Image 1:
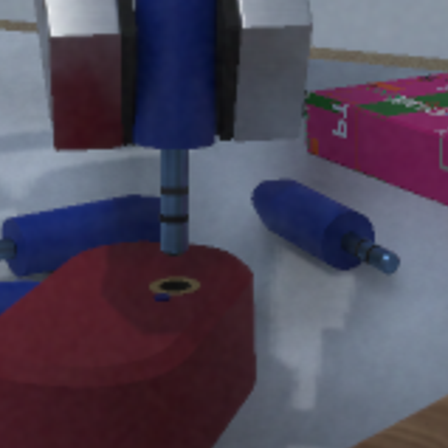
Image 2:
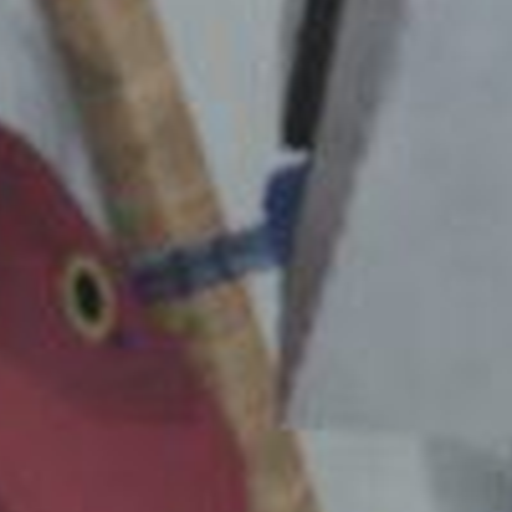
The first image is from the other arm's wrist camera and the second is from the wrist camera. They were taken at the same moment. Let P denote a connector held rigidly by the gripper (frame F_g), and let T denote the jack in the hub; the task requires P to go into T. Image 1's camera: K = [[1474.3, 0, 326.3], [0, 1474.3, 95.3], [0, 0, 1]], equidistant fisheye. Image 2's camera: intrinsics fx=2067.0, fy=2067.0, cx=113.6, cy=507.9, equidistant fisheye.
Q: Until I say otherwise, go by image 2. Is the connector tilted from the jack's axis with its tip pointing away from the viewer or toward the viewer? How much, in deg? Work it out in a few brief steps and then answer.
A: If it were straight, the connector would be seen about 60° from end-on
It's seen about 58° from end-on
Its back end leans 60 - 58 = 2° toward the viewer, so its tip points away from the viewer
Answer: 2° away
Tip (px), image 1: (174, 253)
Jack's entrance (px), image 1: (175, 286)
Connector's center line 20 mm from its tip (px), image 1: (175, 94)
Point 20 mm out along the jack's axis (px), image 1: (168, 130)
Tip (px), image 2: (137, 285)
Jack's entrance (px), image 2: (88, 297)
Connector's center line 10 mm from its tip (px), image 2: (252, 249)
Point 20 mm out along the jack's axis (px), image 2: (327, 243)
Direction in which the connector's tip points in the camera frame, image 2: [-0.80, 0.20, 0.56]
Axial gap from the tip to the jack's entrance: 4.3 mm
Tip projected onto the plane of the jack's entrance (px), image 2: (88, 296)
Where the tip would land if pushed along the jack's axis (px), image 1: (175, 286)
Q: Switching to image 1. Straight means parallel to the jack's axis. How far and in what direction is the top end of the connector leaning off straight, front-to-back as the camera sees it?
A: 4° away from the camera
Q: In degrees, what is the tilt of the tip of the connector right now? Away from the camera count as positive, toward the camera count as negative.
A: -4°
